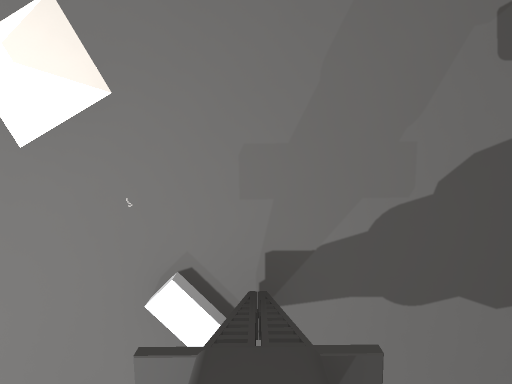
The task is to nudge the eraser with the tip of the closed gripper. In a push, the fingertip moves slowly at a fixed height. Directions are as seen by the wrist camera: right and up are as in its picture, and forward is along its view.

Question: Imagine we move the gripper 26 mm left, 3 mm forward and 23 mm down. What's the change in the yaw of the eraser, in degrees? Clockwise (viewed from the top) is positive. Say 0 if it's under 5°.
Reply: 38
